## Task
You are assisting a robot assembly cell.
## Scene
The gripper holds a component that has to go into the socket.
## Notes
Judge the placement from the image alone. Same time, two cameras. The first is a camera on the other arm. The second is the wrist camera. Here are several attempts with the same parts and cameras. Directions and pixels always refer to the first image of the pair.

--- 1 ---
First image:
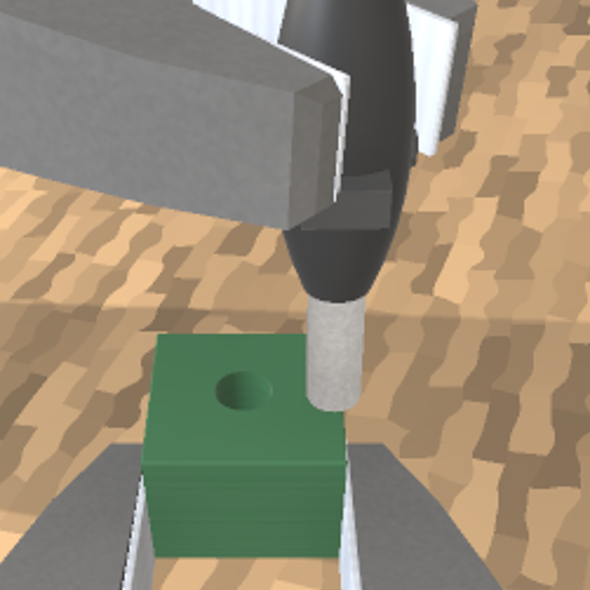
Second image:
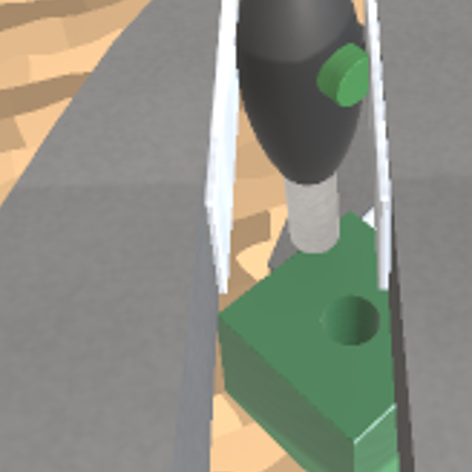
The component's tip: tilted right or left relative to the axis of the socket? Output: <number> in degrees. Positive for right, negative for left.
1
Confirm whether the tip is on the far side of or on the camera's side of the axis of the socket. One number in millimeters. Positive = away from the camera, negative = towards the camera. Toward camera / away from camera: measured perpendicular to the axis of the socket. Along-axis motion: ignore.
-3.7
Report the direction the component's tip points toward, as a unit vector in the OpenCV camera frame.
[0.02, 0.71, 0.70]

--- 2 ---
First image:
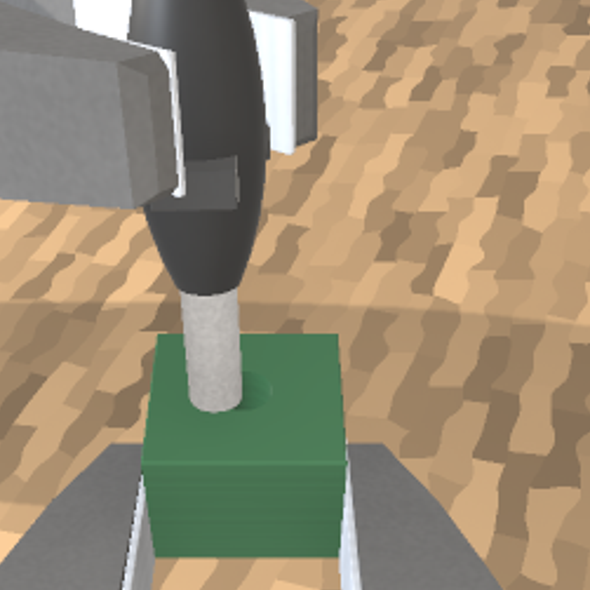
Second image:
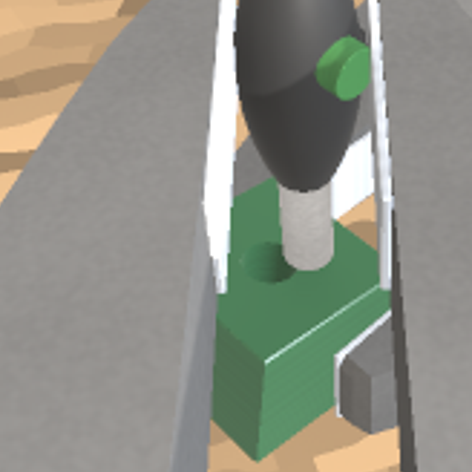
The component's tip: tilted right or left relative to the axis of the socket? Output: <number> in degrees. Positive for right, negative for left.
1
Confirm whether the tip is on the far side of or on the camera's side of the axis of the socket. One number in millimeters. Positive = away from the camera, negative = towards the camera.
-3.0
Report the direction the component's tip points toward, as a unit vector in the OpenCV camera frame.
[0.02, 0.78, 0.62]
